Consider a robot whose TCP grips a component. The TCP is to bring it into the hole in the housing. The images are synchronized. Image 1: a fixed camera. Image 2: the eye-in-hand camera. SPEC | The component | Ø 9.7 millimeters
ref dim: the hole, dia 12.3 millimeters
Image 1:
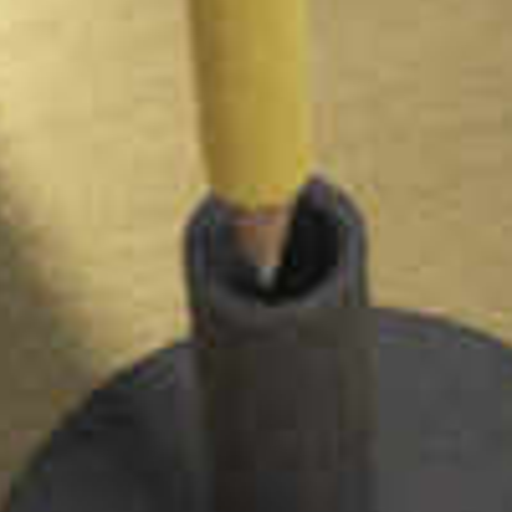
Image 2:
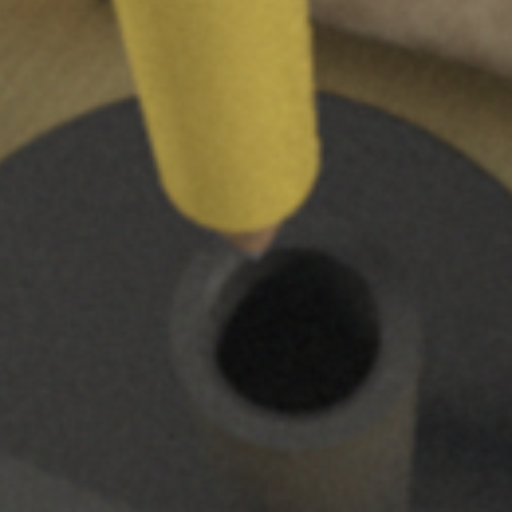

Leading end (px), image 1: (265, 279)
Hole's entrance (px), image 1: (275, 244)
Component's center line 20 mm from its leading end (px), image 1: (256, 152)
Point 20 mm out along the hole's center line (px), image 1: (266, 118)
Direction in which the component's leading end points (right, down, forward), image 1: [-0.06, 0.65, 0.75]
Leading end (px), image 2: (254, 253)
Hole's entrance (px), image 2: (294, 326)
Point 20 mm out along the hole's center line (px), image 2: (282, 232)
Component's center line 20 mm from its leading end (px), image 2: (236, 149)
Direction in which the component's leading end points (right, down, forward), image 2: [0.15, 0.39, 0.91]
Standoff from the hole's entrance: 2 mm
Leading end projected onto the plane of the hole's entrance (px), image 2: (256, 263)
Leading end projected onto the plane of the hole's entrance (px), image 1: (266, 292)
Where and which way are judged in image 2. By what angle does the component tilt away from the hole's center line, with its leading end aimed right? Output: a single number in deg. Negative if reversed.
0
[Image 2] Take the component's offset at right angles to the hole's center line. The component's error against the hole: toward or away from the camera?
Away
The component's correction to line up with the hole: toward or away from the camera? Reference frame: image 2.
Toward
